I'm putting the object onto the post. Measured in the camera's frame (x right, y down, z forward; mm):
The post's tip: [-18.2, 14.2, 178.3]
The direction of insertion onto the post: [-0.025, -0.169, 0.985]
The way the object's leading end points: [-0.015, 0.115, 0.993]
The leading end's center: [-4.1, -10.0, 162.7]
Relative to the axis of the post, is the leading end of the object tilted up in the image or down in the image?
Down
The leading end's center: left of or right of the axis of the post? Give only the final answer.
Right
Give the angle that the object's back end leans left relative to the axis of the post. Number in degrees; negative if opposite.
1
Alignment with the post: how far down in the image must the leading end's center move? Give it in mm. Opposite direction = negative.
26.5
